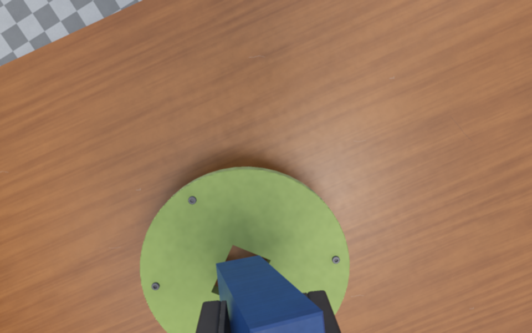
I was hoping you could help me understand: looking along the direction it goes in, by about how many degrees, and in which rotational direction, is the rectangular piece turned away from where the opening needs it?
29° counterclockwise

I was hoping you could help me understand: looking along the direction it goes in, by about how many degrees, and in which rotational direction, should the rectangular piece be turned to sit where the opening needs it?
29° clockwise

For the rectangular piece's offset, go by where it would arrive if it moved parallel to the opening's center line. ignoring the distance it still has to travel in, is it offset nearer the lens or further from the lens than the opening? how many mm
nearer the lens, 1.4 mm

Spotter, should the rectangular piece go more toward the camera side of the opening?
No

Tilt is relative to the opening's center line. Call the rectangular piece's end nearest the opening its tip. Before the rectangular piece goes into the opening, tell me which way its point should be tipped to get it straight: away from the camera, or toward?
Toward

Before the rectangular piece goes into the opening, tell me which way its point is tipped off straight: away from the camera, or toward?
Away

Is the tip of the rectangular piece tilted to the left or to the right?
The tip is tilted to the left.
